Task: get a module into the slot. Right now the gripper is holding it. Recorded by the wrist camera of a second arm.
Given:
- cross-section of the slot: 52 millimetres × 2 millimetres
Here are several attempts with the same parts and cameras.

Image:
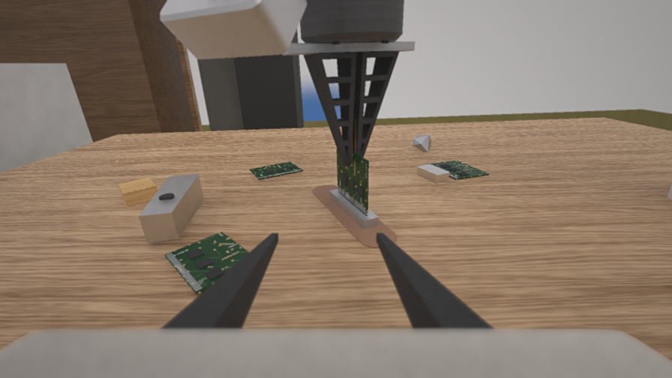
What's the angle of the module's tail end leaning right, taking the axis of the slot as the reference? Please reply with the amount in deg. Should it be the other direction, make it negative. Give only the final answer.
0
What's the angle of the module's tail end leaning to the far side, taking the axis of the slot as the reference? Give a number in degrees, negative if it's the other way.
0
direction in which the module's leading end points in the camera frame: [0.04, 0.92, 0.39]
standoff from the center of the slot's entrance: 2 mm

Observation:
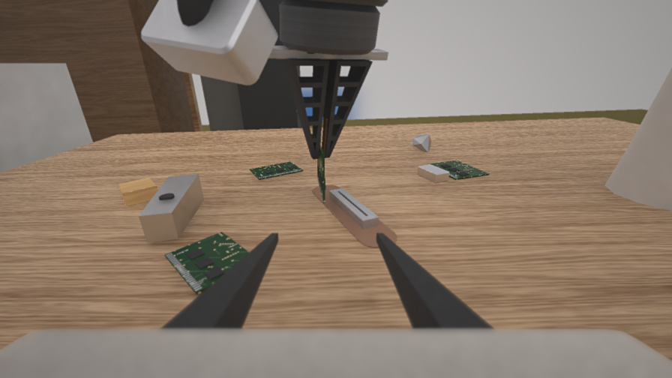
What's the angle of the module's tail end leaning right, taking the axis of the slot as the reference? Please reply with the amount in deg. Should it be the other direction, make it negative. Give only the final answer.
2
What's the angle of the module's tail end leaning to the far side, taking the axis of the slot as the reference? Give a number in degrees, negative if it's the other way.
-1
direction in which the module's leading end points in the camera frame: [0.01, 0.92, 0.40]
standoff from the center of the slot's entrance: 1 mm

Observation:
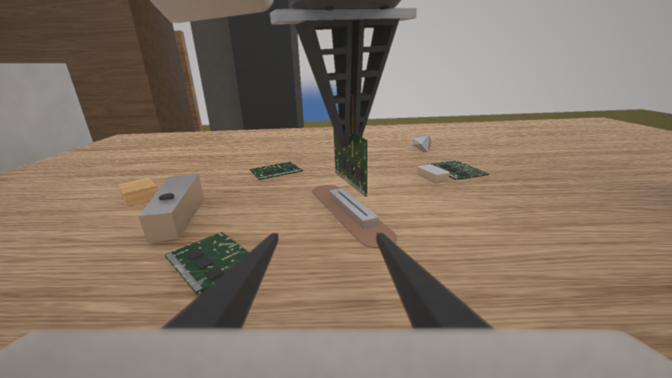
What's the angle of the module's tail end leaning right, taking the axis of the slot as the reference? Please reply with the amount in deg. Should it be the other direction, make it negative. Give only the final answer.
-1
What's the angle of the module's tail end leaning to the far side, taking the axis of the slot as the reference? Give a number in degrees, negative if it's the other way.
-2
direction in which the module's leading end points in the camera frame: [0.05, 0.90, 0.42]
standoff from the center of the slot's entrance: 19 mm

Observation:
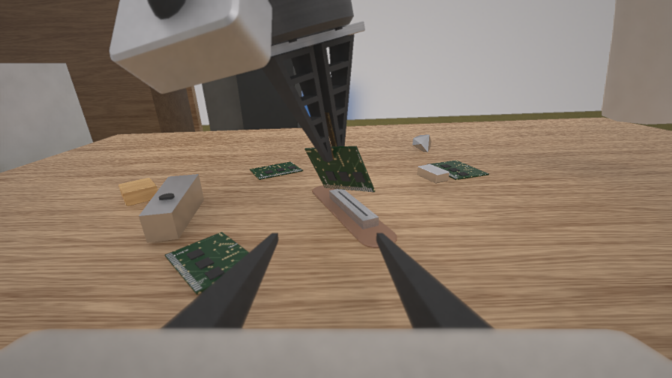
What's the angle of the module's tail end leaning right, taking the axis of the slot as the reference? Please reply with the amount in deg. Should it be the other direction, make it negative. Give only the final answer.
-21
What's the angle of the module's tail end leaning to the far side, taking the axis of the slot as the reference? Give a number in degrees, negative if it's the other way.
-11
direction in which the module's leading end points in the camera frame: [0.40, 0.77, 0.50]
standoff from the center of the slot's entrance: 10 mm

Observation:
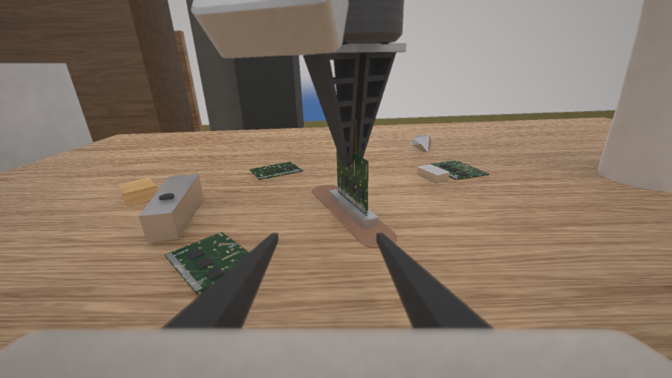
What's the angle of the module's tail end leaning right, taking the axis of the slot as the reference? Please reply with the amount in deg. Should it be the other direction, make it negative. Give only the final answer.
0
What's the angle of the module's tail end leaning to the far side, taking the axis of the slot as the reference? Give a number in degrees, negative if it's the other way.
0
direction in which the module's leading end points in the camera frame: [0.04, 0.92, 0.39]
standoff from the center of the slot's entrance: 2 mm

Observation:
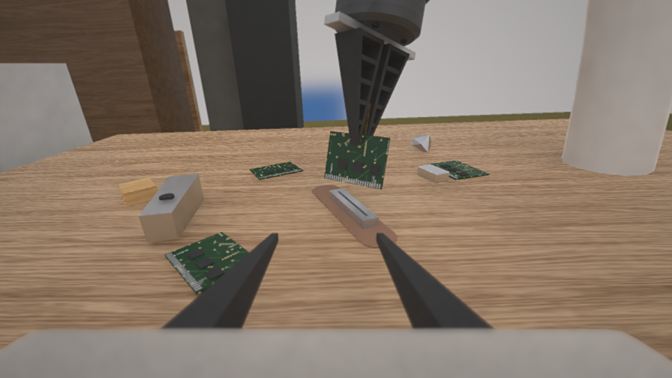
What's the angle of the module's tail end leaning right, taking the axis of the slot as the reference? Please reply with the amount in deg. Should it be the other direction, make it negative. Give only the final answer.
9
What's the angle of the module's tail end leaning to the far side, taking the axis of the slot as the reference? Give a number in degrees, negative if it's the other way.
14
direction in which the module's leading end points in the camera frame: [-0.13, 0.98, 0.16]
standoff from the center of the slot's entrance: 13 mm

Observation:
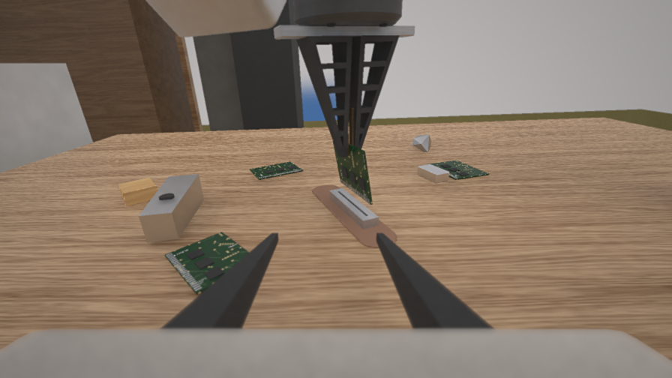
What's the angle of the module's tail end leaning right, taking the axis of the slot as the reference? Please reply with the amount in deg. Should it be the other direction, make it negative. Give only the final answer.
-8
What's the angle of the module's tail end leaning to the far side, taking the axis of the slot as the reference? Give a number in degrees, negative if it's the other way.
-4
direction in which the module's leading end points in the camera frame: [0.19, 0.88, 0.43]
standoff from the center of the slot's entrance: 11 mm
